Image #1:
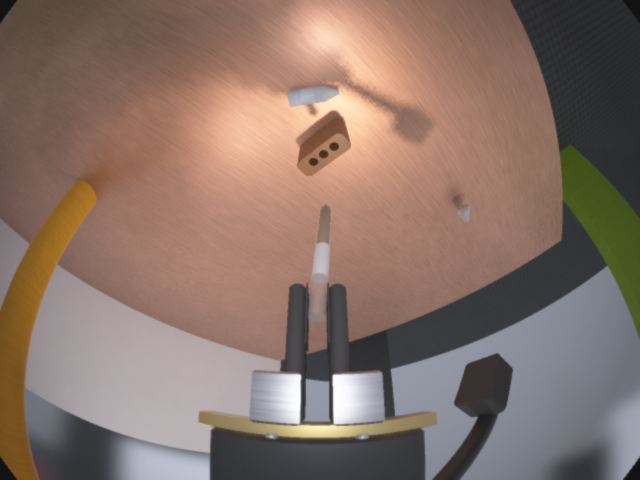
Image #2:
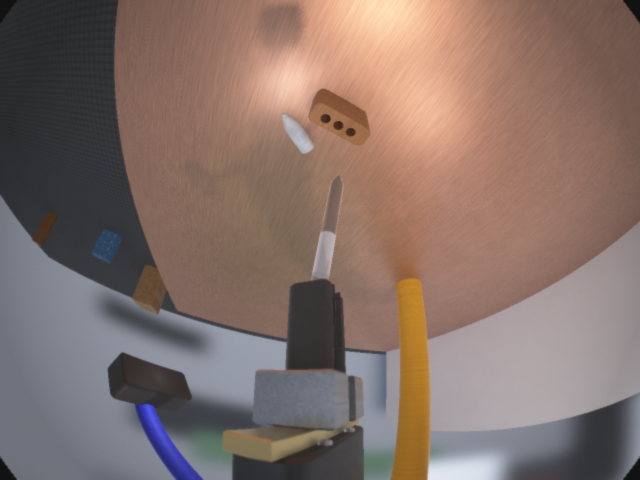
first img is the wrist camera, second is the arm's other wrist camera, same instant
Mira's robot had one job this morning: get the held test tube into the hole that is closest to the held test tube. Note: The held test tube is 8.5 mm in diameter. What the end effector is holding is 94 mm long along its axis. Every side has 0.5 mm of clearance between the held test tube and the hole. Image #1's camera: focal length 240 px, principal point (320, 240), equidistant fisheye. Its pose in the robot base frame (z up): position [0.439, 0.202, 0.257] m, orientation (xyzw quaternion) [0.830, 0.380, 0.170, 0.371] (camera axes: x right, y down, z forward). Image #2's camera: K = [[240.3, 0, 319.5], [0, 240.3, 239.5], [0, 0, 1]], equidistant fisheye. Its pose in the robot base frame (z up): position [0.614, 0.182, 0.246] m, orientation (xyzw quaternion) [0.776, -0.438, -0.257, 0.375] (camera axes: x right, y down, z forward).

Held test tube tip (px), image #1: (326, 205)
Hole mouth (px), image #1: (323, 154)
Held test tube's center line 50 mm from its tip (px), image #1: (322, 251)
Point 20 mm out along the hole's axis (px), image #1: (323, 164)
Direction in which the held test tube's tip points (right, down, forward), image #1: [0.07, -0.65, 0.76]
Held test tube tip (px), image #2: (338, 175)
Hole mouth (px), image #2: (338, 125)
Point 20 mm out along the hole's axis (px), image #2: (338, 135)
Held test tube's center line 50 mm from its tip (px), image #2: (327, 240)
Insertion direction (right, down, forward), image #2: [0.07, -0.81, 0.59]
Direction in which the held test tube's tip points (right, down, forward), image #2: [0.17, -0.85, 0.49]
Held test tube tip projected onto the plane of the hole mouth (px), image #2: (339, 124)
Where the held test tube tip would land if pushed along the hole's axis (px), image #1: (324, 155)
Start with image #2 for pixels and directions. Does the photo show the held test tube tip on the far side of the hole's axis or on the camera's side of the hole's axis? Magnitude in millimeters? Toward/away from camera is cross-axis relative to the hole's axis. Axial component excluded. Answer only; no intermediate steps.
Camera's side, 1.5 mm
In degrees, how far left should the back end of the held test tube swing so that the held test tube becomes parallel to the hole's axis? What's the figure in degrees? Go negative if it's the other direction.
-6
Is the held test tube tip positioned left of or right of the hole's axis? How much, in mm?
Right, 1.2 mm
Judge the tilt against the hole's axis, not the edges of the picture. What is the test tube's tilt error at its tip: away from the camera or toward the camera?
The tip is off by 6° toward the camera.
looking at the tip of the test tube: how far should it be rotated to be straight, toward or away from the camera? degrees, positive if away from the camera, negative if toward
+6°
